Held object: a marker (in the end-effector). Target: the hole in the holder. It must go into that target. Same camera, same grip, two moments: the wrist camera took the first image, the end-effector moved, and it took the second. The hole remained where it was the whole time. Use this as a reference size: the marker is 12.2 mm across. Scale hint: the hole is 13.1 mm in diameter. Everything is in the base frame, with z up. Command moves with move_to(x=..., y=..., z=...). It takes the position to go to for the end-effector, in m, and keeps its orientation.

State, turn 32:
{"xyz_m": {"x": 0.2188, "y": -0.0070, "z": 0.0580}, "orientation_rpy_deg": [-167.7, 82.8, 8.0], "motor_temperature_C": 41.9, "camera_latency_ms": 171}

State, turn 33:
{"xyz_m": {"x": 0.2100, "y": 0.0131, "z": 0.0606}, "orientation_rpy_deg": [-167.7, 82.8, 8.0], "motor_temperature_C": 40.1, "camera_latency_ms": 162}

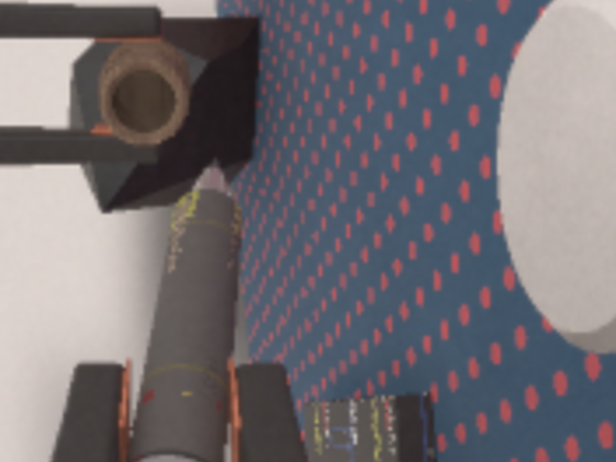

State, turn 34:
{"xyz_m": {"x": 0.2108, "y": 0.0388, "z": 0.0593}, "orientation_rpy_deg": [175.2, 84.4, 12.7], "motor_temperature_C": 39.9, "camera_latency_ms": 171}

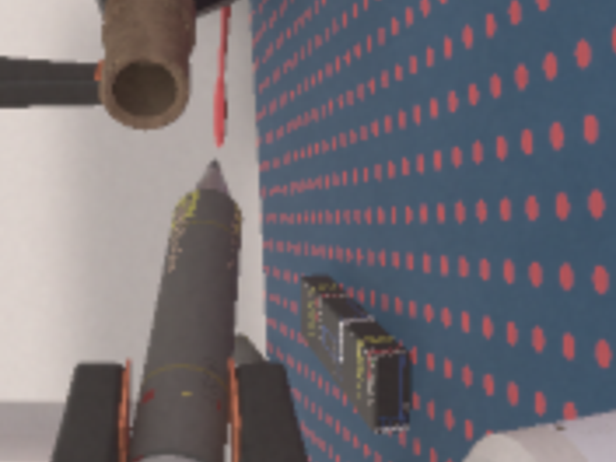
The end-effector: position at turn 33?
{"x": 0.2100, "y": 0.0131, "z": 0.0606}
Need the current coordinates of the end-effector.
{"x": 0.2108, "y": 0.0388, "z": 0.0593}
